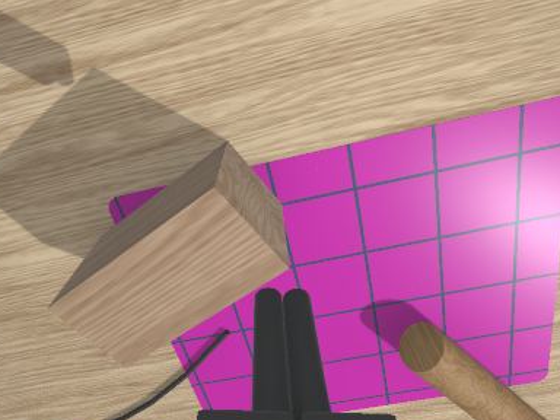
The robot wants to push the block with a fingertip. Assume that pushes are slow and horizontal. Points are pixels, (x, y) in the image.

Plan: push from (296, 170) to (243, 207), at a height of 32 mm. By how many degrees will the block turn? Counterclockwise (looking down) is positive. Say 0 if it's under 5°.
0

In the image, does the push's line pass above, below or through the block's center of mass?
Through it

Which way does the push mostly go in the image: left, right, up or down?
left
